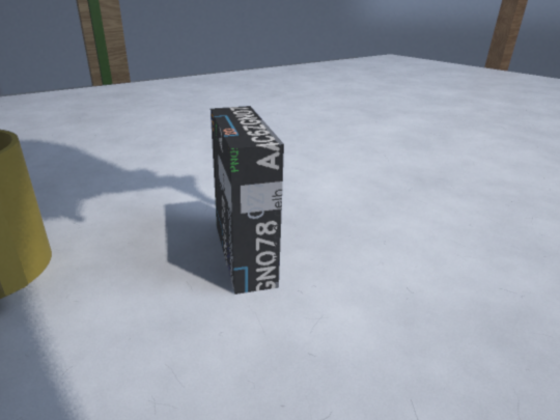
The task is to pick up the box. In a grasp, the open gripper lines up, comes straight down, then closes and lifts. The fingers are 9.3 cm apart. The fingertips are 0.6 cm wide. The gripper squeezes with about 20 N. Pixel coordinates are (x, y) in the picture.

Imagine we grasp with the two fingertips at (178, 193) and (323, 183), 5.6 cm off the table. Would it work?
Yes.
